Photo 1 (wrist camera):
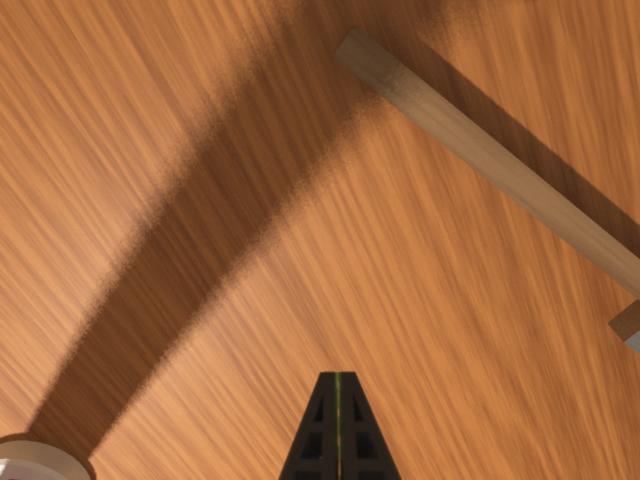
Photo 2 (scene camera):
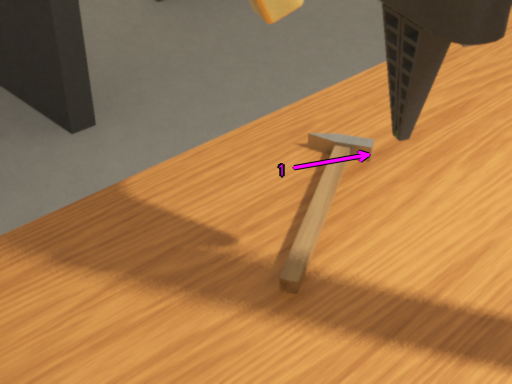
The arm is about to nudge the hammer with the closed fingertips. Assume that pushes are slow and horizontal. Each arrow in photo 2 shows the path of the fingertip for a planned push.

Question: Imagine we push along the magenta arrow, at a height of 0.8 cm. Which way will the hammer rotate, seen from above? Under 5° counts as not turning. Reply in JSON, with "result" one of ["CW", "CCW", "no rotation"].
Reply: {"result": "CCW"}
